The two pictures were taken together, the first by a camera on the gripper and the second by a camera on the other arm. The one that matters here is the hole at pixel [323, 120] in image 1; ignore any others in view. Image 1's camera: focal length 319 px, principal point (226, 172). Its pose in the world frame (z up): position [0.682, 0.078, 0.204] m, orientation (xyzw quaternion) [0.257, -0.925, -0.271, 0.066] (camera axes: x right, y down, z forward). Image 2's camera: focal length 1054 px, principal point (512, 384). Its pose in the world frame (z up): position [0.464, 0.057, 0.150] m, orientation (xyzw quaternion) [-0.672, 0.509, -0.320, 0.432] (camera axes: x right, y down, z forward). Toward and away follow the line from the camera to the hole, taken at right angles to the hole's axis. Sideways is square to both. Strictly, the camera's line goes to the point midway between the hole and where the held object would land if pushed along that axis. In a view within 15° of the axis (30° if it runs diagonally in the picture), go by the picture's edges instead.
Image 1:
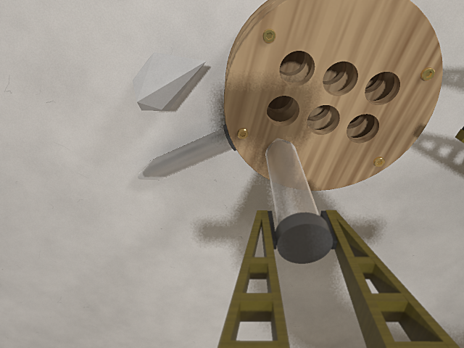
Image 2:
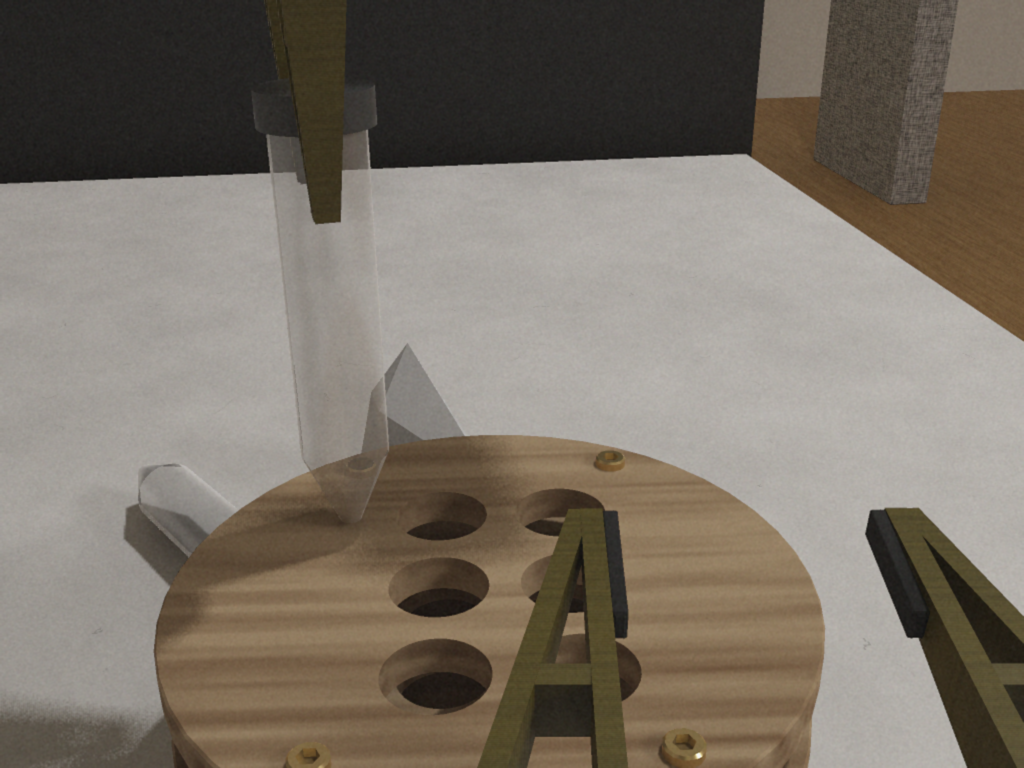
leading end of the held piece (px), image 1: (277, 141)
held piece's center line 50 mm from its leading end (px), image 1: (291, 194)
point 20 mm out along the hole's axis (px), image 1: (333, 136)
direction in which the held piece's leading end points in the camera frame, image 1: [0.02, -0.53, 0.84]
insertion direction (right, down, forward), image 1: [0.02, -0.53, 0.84]
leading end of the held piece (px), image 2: (351, 517)
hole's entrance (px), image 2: (438, 586)
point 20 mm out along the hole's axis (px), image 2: (434, 485)
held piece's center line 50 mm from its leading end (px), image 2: (329, 264)
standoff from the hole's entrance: 1.5 mm
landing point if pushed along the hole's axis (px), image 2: (351, 523)
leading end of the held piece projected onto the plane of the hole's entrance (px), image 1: (277, 140)

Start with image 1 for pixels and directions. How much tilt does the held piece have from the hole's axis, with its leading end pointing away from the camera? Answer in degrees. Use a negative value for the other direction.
0

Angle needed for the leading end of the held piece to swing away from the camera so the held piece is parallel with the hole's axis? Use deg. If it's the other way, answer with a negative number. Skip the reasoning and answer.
0

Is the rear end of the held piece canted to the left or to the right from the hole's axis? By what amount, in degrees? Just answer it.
0 deg
